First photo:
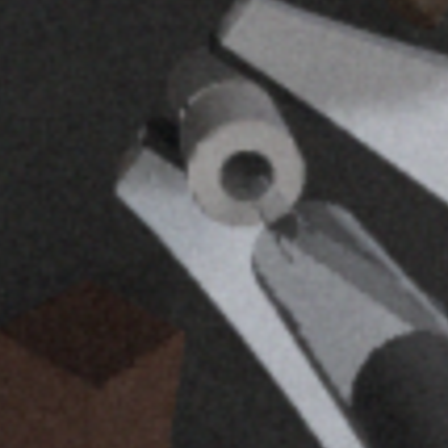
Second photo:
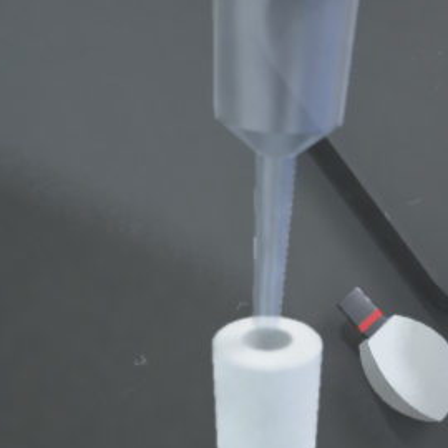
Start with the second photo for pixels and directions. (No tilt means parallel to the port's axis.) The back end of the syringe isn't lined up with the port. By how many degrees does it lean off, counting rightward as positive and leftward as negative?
+2°
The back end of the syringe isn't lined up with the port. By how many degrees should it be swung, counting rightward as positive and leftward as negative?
-2°
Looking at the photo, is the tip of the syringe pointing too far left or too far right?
It's pointing too far left.
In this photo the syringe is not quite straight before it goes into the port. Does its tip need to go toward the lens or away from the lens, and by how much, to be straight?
Toward the lens, 7°
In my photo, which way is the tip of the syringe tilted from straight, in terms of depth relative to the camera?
Away from the camera
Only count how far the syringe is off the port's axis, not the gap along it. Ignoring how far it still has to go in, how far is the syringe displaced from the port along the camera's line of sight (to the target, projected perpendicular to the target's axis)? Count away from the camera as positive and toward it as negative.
-1 mm
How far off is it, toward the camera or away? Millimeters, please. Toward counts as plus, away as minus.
+1 mm
